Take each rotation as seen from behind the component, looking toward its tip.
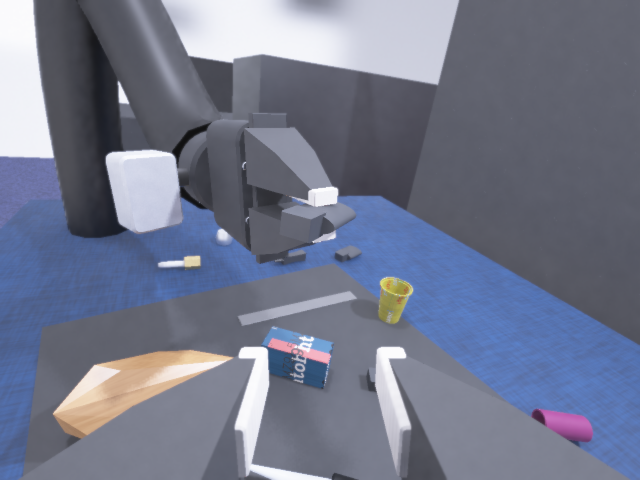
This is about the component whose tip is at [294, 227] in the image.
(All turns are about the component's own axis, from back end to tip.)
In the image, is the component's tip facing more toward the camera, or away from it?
Toward

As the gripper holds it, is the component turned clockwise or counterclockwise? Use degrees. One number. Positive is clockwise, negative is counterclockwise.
-5.2
